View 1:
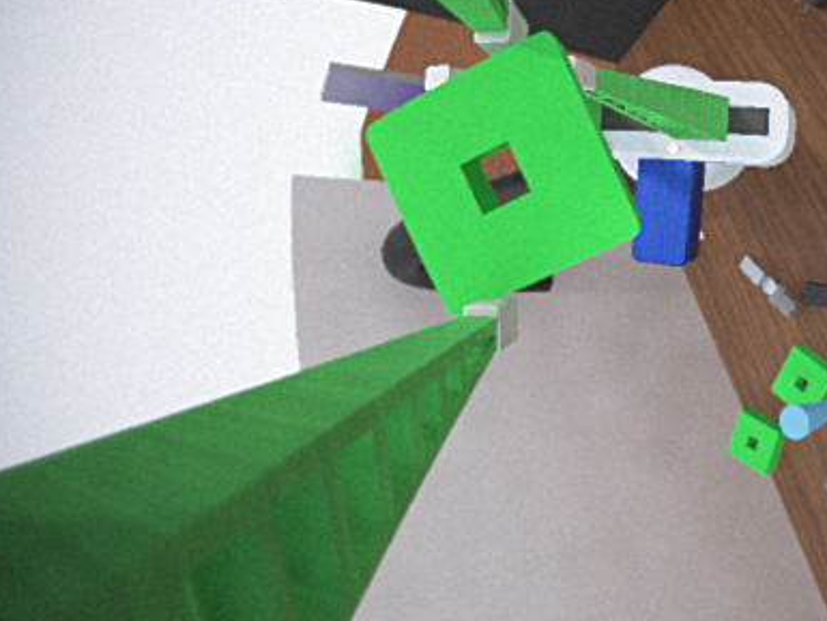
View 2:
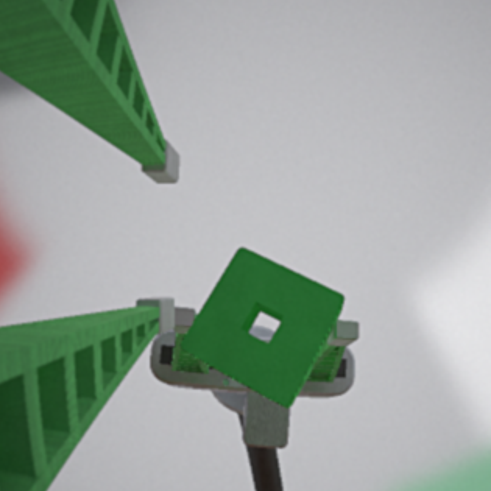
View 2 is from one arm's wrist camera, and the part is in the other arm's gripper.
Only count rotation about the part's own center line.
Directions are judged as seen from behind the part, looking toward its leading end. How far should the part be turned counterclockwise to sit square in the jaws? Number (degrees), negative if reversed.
-25.5
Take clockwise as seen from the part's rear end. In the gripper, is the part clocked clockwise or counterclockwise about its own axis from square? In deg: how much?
25.5° counterclockwise
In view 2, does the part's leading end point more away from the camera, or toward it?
toward
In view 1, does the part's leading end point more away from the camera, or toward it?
away
